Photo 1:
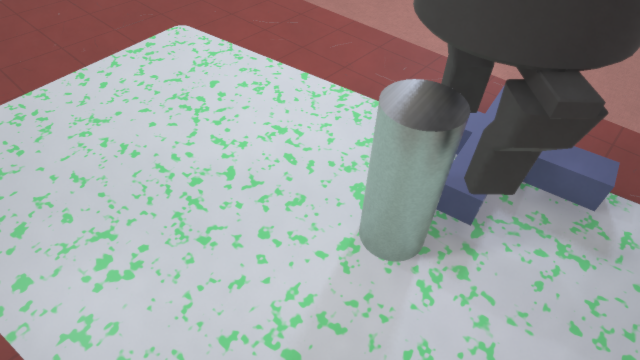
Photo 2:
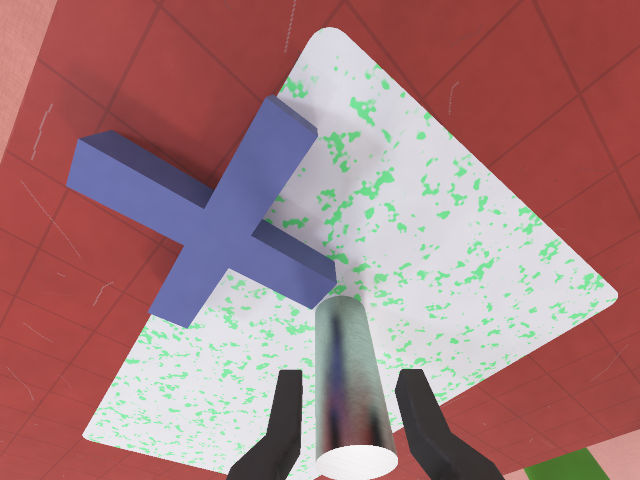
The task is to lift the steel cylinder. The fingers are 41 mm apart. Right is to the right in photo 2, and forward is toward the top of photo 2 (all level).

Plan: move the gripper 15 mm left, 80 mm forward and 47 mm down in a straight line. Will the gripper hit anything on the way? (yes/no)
yes
